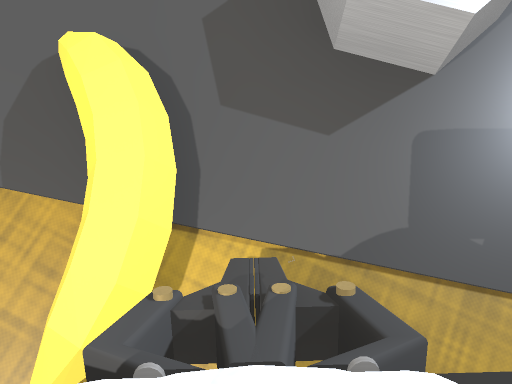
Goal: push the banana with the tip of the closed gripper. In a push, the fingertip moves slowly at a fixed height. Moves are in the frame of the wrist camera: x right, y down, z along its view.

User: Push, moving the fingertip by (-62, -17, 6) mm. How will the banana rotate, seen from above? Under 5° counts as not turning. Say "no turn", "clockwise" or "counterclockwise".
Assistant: clockwise
